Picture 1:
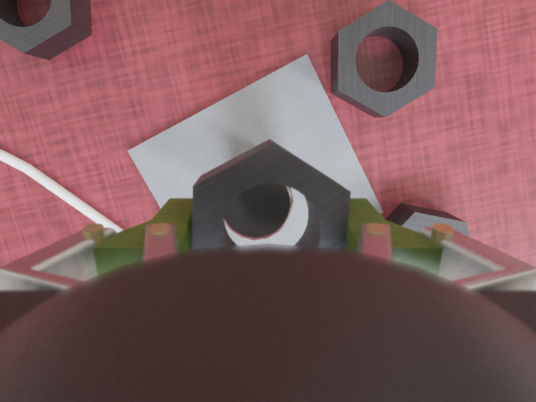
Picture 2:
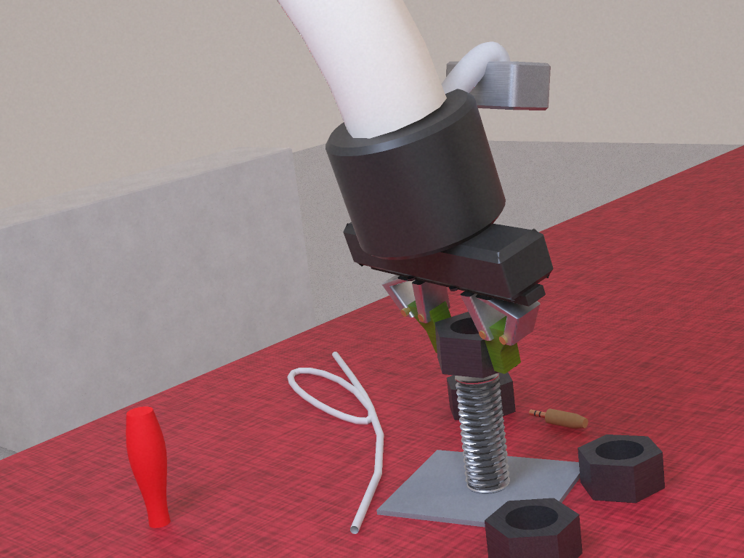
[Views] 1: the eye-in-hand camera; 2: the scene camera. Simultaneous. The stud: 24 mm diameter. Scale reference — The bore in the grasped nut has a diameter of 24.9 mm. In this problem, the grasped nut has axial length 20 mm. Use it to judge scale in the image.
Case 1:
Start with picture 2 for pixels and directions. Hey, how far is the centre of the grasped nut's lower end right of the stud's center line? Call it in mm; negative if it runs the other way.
1

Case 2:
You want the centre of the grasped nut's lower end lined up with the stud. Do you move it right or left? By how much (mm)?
1 mm left

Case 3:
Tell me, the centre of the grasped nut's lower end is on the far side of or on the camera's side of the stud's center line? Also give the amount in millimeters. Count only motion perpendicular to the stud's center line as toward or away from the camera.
4 mm to the camera's side

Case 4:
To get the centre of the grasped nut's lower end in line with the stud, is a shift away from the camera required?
yes

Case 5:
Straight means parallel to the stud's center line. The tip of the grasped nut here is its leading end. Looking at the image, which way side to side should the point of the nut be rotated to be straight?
Right

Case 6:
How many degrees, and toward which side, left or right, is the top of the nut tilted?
2 degrees, right

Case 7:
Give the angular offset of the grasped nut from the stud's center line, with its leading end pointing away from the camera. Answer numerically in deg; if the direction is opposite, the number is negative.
3
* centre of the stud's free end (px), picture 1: (255,203)
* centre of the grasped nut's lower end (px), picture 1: (266,215)
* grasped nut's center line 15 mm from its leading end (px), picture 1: (269,227)
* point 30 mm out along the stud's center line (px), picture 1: (251,227)
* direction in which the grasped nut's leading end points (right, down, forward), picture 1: [-0.06, -0.19, 0.98]
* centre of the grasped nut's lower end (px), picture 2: (476,362)
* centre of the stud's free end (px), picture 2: (476,374)
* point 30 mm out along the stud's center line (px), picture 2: (471,319)
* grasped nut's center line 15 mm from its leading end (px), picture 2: (474,335)
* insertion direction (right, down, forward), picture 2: [0.12, 0.96, 0.26]
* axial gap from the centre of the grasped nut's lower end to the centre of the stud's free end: 8 mm
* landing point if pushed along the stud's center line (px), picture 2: (478,376)
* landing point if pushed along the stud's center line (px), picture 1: (266,209)

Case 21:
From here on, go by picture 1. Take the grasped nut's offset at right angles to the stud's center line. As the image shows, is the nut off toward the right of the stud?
Yes
